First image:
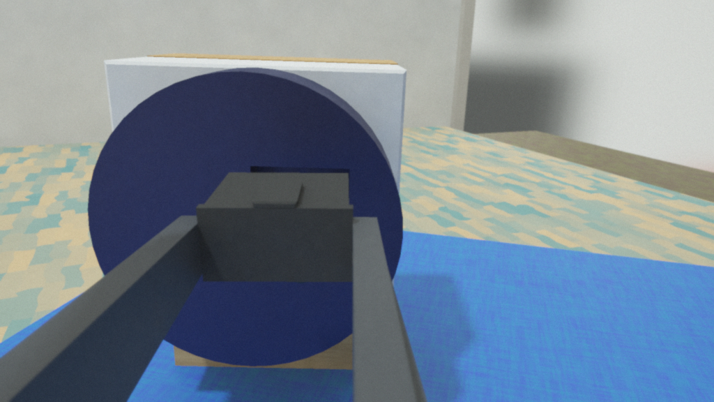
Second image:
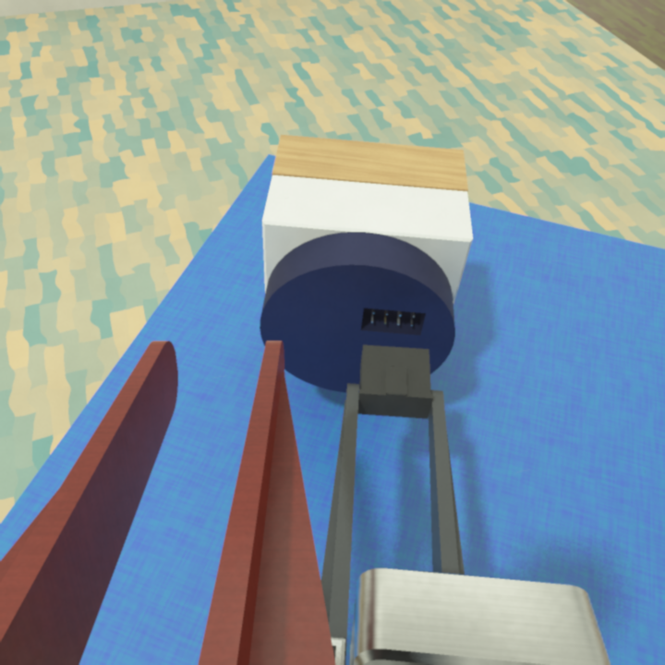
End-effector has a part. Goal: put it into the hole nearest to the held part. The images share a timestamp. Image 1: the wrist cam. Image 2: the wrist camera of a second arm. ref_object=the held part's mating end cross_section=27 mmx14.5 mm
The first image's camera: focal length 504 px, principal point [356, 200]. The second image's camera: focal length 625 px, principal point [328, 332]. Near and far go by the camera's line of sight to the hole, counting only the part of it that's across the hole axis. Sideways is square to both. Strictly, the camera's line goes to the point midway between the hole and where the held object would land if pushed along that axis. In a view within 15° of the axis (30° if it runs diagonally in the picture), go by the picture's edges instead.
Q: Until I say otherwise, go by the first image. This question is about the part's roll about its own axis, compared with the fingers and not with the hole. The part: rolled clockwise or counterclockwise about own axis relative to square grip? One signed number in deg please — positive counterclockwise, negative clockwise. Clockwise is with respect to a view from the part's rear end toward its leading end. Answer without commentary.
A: 0
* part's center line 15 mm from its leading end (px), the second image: [394, 386]
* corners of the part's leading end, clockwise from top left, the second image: [362, 344], [428, 348], [423, 369], [360, 365]
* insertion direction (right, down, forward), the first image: [-0.01, -0.30, 0.95]
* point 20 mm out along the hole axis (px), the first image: [292, 217]
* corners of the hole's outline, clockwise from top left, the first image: [250, 166], [349, 168], [348, 219], [252, 217]
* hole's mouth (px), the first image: [300, 193]
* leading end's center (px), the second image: [394, 357]
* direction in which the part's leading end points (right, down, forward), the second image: [0.06, -0.77, 0.63]
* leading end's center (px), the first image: [290, 202]
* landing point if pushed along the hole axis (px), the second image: [394, 314]
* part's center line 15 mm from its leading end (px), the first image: [282, 227]
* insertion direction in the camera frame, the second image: [0.07, -0.75, 0.66]
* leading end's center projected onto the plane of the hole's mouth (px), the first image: [300, 175]
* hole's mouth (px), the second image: [392, 321]
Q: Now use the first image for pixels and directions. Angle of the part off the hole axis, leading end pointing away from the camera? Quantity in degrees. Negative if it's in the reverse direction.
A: -1
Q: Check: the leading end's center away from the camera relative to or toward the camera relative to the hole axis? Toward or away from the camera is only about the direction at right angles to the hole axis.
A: toward
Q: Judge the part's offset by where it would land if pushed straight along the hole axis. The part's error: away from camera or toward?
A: Toward the camera.
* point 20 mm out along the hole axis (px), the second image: [392, 356]
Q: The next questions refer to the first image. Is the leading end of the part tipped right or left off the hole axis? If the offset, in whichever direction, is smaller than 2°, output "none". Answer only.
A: none
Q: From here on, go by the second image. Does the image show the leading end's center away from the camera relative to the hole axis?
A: no
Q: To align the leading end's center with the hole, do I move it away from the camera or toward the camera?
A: away
